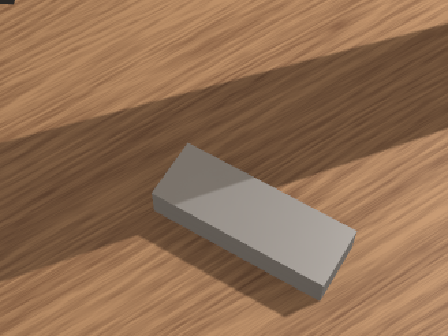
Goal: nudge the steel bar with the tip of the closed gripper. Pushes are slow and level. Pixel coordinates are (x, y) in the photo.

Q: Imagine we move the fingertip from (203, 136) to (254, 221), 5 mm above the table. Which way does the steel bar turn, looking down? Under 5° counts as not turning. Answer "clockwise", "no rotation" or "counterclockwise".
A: counterclockwise
